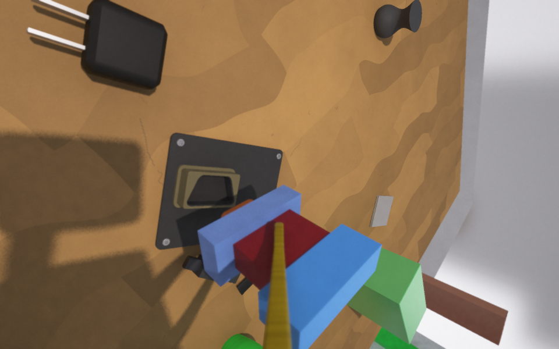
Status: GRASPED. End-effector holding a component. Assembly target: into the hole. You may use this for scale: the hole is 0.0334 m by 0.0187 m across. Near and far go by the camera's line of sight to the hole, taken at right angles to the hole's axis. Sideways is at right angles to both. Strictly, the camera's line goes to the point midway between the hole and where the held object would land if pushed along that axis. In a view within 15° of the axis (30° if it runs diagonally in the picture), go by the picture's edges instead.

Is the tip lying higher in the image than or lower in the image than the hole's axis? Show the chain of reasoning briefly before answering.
Tip at (237, 217), hole at (213, 190)
Gap along the axis ≈ 28.1 mm
Pushed straight in, it lands at (212, 203)
Its miss has a component of 11.9 px down in the image
Scale that way ≈ 1.58 px/mm
Offset = 11.9 / 1.58 = 7.5 mm
Answer: Lower
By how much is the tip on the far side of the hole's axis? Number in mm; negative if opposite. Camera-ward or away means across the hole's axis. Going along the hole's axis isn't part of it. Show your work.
Tip at (237, 217), hole at (213, 190)
Gap along the axis ≈ 28.1 mm
Pushed straight in, it lands at (212, 203)
Its miss has a component of 5.3 px away from the camera
Scale that way ≈ 1.29 px/mm
Offset = 5.3 / 1.29 = 4.1 mm
Answer: 4.1
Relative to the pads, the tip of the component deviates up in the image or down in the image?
Up
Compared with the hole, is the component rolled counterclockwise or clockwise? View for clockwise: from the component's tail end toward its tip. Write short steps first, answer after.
Across its tip, its midline runs from (214, 230) to (257, 206)
Matched to the hole, that would run from (215, 220) to (256, 215)
So it's rolled about 23° counterclockwise
Answer: Counterclockwise
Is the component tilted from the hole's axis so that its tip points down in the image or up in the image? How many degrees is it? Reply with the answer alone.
Up, 5°
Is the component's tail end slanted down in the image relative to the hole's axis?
Yes
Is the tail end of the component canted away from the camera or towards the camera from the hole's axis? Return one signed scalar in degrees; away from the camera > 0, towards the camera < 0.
8
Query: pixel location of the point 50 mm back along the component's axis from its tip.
(304, 265)
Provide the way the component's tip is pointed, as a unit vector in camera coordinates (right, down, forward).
[-0.71, -0.35, 0.61]
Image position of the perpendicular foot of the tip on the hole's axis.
(239, 203)
